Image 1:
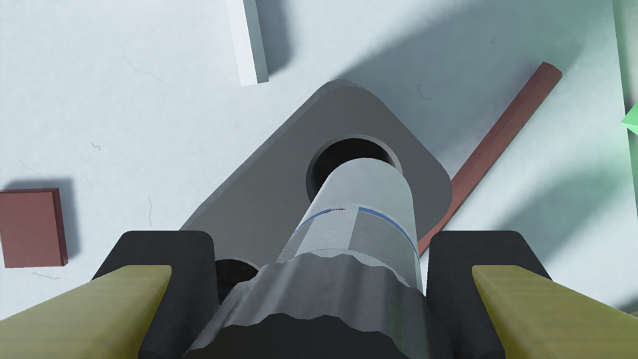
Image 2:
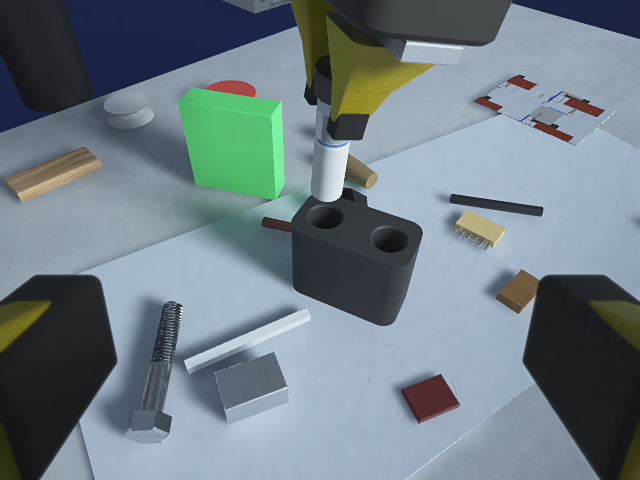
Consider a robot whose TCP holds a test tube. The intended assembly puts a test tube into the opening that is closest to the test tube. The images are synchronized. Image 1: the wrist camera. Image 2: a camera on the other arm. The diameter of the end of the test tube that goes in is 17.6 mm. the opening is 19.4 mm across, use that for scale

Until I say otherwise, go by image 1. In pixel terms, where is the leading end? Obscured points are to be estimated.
x=366, y=202

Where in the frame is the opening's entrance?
x=354, y=182

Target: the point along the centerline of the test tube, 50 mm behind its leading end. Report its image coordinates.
x=342, y=308

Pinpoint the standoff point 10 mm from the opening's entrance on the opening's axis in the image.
x=357, y=192

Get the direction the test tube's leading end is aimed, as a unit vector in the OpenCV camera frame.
[0.12, -0.20, 0.97]

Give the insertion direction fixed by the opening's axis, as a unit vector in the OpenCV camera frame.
[0.00, -0.20, 0.98]

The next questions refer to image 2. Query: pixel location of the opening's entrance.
x=325, y=216

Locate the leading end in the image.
x=326, y=191

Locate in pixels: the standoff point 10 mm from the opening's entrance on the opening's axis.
x=325, y=203

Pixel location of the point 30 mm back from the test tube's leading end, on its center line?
x=331, y=150

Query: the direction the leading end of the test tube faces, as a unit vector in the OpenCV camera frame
[-0.07, 0.61, 0.79]

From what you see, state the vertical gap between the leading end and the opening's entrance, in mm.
17.9 mm

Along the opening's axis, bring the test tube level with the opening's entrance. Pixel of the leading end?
x=325, y=214

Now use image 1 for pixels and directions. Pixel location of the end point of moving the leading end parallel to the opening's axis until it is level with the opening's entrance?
x=359, y=183

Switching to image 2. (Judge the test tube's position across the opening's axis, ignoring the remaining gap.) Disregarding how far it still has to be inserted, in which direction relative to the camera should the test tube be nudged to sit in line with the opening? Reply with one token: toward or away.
toward

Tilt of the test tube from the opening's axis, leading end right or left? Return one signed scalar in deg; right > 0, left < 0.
-3

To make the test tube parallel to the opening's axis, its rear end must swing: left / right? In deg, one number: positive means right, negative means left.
-3

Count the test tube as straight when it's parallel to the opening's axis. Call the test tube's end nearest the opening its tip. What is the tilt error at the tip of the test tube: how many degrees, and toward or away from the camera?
7° away from the camera

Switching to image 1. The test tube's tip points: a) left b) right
b
